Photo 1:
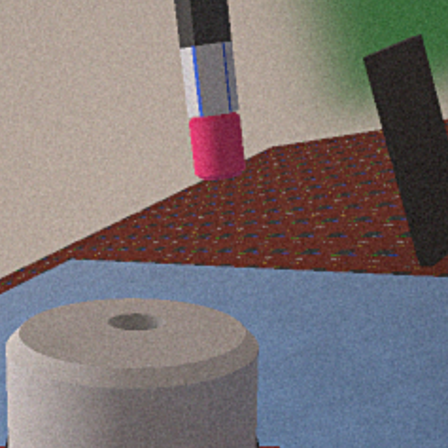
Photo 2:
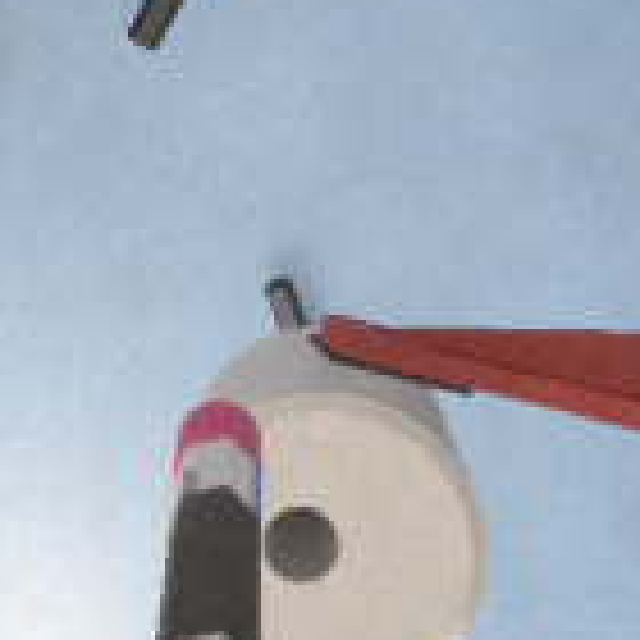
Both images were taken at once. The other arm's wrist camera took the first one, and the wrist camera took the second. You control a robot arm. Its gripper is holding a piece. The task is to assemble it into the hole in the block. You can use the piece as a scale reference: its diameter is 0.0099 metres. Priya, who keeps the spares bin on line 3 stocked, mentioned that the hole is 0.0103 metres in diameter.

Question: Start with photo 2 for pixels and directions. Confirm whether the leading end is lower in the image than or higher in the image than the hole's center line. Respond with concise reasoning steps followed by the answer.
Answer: Leading end at [219, 437], hole at [300, 544]
Gap along the axis ≈ 24.8 mm
Pushed straight in, it lands at [228, 395]
Its miss has a component of 148.3 px toward the top of the picture
Scale that way ≈ 7.46 px/mm
Offset = 148.3 / 7.46 = 19.9 mm
Answer: Higher
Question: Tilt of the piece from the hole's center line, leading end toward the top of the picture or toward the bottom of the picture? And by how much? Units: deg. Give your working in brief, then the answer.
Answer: Leading end at [219, 437]
30 mm back along its center line: [213, 548]
If it were straight, that would be at [205, 505]
The difference has a component of 44.3 px toward the bottom of the picture
At about 9.88 px/mm, that's 44.3 / 9.88 = 4.5 mm
Its back end leans asin(4.5 / 30) = 9° that way, so its leading end points toward the top of the picture
Answer: Up, 9 deg
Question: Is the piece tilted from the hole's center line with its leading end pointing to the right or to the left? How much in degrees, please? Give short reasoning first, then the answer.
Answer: Leading end at [219, 437]
30 mm back along its center line: [213, 548]
If it were straight, that would be at [205, 505]
The difference has a component of 7.3 px to the right
At about 9.99 px/mm, that's 7.3 / 9.99 = 0.7 mm
Its back end leans asin(0.7 / 30) = 1° that way, so its leading end points to the left
Answer: Left, 1 deg
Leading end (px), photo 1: [220, 176]
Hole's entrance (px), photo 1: [136, 321]
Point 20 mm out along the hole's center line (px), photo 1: [136, 210]
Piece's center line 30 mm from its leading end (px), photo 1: [202, 17]
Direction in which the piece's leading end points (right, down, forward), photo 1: [0.14, 0.97, 0.20]
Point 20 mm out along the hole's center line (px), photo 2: [301, 592]
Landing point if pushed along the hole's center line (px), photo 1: [218, 300]
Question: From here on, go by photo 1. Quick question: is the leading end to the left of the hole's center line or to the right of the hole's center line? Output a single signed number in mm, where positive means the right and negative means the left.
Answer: 15.4
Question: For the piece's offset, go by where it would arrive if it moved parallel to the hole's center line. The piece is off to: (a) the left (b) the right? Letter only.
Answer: b
